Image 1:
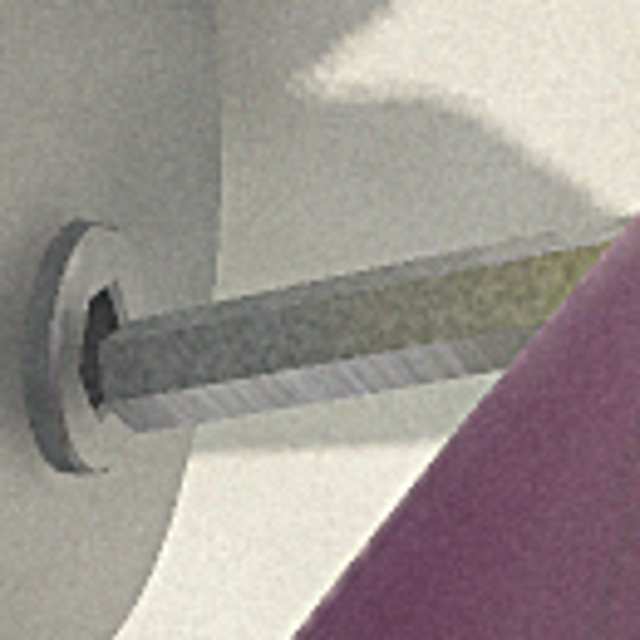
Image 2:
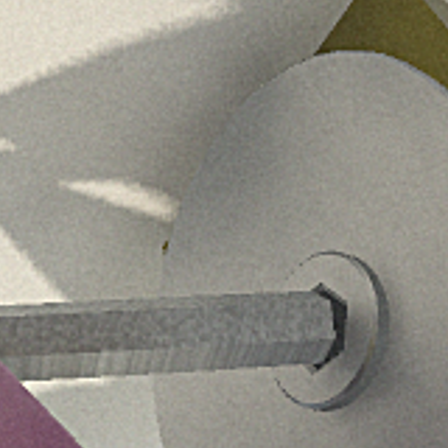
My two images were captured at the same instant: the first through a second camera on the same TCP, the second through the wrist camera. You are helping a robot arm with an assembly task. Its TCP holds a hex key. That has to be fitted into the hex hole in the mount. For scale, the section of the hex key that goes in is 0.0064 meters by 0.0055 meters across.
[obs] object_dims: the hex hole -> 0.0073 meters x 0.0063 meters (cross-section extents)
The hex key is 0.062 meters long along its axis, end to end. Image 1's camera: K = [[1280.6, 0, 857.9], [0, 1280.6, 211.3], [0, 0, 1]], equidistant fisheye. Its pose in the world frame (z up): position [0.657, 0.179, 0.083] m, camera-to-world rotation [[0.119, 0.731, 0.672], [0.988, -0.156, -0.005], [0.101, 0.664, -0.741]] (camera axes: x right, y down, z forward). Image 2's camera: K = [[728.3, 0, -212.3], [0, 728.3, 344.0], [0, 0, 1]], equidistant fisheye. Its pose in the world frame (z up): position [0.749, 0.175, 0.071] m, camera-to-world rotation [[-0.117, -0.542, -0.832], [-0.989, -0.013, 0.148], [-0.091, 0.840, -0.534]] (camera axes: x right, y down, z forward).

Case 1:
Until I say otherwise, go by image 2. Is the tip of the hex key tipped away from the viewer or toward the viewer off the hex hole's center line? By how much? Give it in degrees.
15° toward

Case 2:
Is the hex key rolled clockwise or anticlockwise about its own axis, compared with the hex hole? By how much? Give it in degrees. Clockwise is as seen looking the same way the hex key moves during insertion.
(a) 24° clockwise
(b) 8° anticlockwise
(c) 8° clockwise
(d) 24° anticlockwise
b

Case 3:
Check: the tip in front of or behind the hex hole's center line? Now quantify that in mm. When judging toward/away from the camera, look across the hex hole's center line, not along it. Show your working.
Image 2: tip at [321, 326], hex hole at [317, 328]
Image 1: tip at [125, 378], hex hole at [106, 350]
Let g be the gap along the axis, d the offset away from image 2's camera, and s the offset downward in image 2
s ≈ -0.2 mm
In image 2 it looks -0.3 mm out along the axis: 0.69 g + 0.72 d = -0.3
In image 1 it looks 1.2 mm out along the axis: 0.92 g - 0.04 d - 0.38 s = 1.2
Solving: g = 1.2 mm, d = -1.5 mm
Final answer: 1.5 mm in front

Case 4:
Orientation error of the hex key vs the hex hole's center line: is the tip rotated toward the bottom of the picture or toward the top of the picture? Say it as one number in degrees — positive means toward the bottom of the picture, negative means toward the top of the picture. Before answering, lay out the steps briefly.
Tip at [321, 326]
20 mm back along its center line: [113, 337]
If it were straight, that would be at [145, 277]
The difference has a component of 68.6 px toward the bottom of the picture
At about 12.83 px/mm, that's 68.6 / 12.83 = 5.3 mm
Its rear end leans asin(5.3 / 20) = 15° that way, so its tip points toward the top of the picture
Final answer: -15
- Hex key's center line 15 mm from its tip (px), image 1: [345, 336]
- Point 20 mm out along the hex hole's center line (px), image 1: [444, 376]
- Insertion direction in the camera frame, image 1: [-0.98, -0.06, -0.19]
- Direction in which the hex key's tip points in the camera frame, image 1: [-0.98, 0.20, 0.08]
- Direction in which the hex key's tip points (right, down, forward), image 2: [0.98, -0.05, -0.20]
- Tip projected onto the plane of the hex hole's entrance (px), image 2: [329, 328]
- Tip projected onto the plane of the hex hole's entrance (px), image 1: [107, 376]

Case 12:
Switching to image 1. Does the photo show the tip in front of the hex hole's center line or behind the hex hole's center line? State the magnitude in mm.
0.4 mm behind
